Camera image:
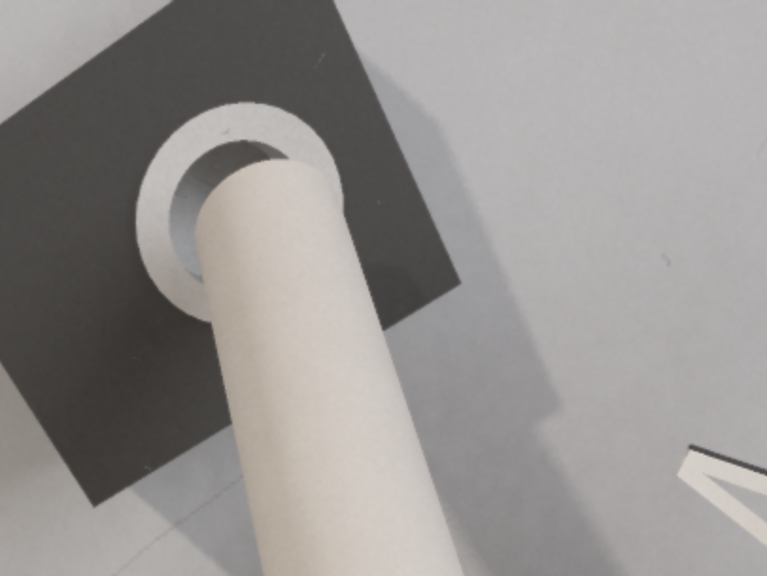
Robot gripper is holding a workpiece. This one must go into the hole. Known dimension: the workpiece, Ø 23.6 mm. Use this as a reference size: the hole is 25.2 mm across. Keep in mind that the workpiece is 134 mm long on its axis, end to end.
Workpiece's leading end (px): (266, 226)
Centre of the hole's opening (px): (239, 218)
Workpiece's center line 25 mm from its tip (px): (293, 326)
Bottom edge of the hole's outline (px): (234, 292)
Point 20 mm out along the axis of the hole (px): (259, 227)
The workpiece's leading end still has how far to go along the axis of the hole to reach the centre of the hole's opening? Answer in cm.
Can't tell exactly from nearly end-on: about 0.50 to 2.80 cm. A look from the side would settle it.
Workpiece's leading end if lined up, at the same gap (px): (256, 226)
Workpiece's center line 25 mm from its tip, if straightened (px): (297, 240)
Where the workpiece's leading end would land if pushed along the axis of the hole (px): (248, 218)
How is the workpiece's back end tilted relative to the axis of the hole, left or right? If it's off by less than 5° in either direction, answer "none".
none
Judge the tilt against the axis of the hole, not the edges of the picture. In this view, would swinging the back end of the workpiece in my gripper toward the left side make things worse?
No
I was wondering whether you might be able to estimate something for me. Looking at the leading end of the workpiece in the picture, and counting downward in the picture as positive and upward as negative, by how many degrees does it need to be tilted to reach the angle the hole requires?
+30°
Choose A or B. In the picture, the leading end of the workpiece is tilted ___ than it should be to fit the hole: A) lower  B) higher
B
